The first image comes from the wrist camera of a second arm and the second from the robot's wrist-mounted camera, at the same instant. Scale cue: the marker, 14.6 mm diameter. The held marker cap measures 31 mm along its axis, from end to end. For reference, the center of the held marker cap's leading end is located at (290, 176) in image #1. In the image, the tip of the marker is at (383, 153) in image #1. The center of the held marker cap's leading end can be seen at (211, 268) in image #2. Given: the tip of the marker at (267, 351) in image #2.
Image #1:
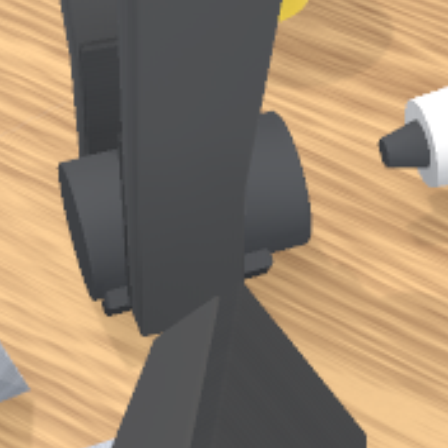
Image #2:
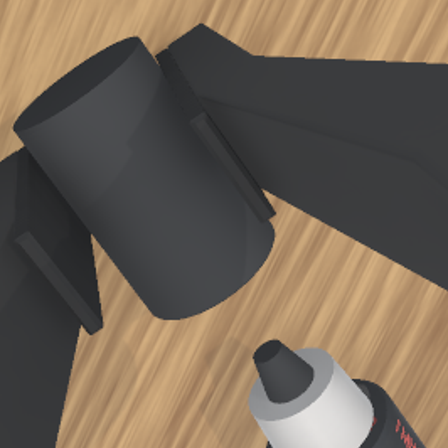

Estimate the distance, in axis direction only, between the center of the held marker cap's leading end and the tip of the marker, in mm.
13.9 mm
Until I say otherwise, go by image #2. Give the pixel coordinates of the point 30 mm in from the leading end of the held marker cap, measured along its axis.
(78, 86)
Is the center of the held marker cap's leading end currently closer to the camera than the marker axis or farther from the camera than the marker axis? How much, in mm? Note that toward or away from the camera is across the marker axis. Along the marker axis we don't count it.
farther, 0.2 mm
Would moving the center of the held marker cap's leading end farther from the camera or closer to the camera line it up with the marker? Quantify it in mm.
closer, 0.2 mm
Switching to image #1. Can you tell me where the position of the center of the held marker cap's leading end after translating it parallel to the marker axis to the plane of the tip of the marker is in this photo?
(382, 153)
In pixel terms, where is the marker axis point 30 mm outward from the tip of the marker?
(180, 205)
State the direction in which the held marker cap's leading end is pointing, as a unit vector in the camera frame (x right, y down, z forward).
[0.93, -0.23, 0.29]
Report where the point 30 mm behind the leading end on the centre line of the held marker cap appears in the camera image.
(80, 230)
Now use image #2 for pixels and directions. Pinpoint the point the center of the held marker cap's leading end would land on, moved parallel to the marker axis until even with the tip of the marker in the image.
(269, 348)
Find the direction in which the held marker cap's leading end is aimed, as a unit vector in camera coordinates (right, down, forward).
[0.58, 0.80, 0.17]
